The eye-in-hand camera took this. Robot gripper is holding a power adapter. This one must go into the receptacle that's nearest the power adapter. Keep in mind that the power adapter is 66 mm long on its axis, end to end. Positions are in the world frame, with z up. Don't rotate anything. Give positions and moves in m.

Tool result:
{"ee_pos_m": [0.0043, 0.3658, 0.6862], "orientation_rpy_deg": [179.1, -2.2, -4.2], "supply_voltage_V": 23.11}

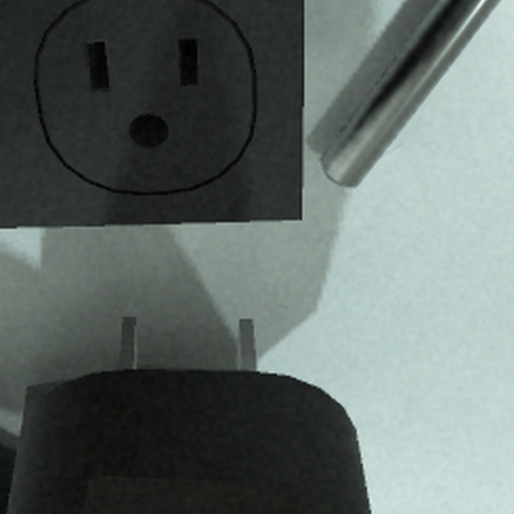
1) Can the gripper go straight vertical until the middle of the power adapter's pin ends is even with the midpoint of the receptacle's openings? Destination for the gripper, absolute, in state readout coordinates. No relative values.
[0.0043, 0.3658, 0.6434]
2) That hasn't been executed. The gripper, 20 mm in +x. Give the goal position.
[0.0243, 0.3658, 0.6862]
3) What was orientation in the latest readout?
[179.1, -2.2, -4.2]
